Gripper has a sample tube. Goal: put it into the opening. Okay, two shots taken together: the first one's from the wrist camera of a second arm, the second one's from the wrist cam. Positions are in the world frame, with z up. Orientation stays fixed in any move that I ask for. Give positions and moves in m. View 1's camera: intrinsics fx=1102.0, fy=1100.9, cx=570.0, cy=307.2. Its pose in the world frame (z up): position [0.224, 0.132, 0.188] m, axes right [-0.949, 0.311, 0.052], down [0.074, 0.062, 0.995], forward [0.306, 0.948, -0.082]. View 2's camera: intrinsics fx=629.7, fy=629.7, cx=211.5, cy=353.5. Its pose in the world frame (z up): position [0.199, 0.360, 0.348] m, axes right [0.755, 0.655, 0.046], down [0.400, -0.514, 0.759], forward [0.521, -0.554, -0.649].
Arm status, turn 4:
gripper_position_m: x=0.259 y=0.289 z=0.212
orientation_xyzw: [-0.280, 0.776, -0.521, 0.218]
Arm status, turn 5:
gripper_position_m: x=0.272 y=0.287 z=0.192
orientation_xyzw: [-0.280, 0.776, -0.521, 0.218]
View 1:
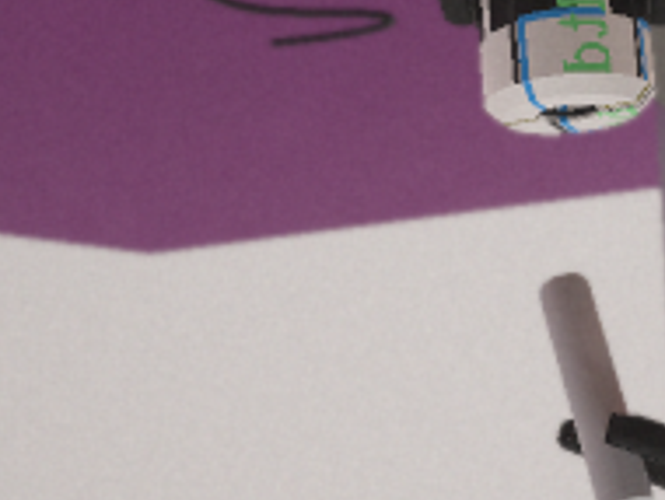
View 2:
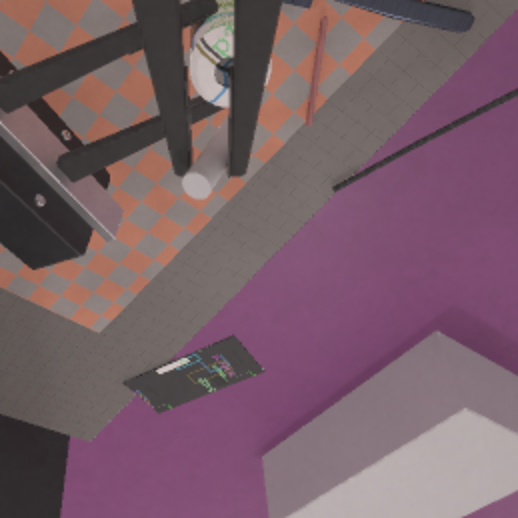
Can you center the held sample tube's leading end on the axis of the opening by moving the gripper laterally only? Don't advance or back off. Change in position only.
x=-0.003 y=0.001 z=0.000

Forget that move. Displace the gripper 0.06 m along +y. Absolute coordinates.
x=0.272 y=0.347 z=0.192

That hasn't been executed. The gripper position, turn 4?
x=0.259 y=0.289 z=0.212
